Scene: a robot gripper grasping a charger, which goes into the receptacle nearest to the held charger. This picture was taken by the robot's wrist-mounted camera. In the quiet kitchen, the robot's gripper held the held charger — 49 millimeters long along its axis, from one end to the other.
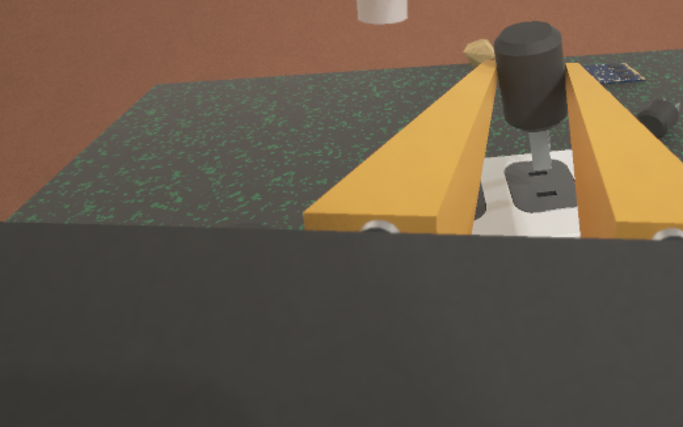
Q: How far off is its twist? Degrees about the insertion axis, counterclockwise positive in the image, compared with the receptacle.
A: -14
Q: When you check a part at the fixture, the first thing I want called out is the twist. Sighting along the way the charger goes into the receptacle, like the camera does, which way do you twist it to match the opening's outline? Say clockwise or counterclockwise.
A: counterclockwise
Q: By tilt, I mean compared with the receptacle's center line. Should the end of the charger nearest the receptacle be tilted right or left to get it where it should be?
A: left
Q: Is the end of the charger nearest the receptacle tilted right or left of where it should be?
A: right
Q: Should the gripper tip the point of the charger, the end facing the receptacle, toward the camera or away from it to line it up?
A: Toward the camera
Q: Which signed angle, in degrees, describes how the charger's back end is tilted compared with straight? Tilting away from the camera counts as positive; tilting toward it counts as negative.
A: -3°
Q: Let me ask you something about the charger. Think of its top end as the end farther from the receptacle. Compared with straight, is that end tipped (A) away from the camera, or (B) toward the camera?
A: B
